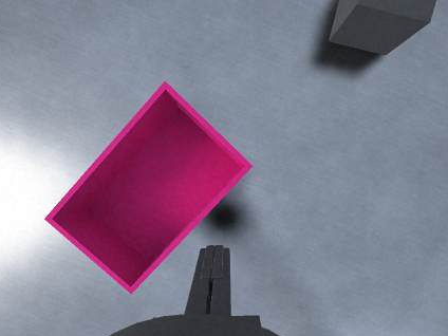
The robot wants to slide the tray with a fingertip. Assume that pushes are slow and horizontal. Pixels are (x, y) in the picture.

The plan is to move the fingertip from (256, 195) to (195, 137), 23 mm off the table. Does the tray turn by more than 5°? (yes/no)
yes
